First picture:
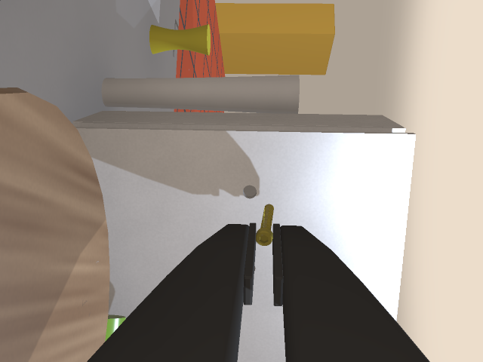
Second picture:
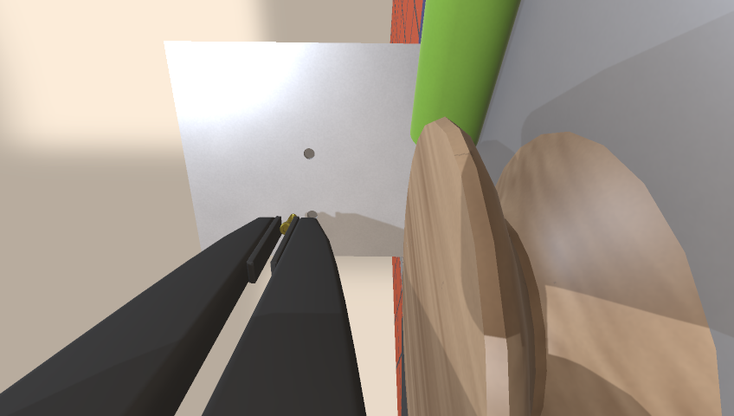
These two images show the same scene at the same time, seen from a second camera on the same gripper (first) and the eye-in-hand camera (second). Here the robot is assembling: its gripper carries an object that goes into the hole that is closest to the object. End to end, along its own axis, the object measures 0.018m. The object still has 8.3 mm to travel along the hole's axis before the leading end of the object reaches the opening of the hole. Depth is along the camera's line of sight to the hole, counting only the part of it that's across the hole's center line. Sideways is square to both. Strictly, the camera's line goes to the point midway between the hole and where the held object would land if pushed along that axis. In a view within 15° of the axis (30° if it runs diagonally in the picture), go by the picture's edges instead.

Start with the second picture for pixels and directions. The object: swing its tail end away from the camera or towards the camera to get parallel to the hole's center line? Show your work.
Leading end at (293, 217)
10 mm back along its center line: (289, 223)
If it were straight, that would be at (288, 227)
The difference has a component of 4.1 px towards the camera
At about 2.4 px/mm, that's 4.1 / 2.4 = 1.7 mm
Its tail end leans asin(1.7 / 10) = 10° that way, so its leading end points away from the camera
Final answer: Away
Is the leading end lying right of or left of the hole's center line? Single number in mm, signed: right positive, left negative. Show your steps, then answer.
Leading end at (293, 217), hole at (312, 215)
Gap along the axis ≈ 8.3 mm
Pushed straight in, it lands at (297, 209)
Its miss has a component of 16.0 px left
Scale that way ≈ 2.37 px/mm
Offset = 16.0 / 2.37 = 6.8 mm
Final answer: -6.8
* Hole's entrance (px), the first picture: (249, 191)
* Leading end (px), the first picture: (269, 208)
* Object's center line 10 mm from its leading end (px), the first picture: (266, 224)
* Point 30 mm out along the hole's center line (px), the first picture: (245, 224)
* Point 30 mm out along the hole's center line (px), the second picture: (299, 247)
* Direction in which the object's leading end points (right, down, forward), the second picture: [-0.07, -0.21, 0.97]
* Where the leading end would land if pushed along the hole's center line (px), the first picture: (269, 200)
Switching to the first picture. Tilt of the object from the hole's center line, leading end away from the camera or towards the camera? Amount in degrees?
9° towards
